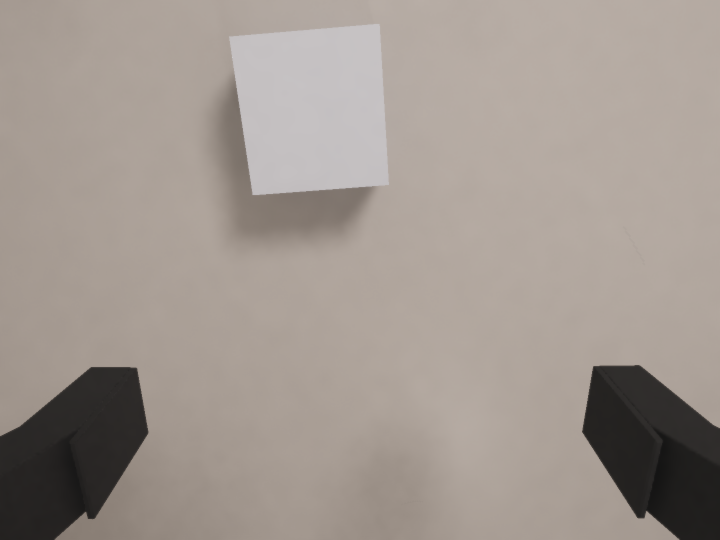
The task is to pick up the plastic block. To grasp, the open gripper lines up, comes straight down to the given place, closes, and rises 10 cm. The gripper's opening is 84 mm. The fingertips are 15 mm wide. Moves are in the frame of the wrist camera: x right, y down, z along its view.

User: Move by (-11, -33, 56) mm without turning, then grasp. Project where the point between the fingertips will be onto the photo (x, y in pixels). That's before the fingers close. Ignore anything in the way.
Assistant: (326, 241)

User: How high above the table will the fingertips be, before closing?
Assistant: 8 mm

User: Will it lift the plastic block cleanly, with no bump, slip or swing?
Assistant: No.
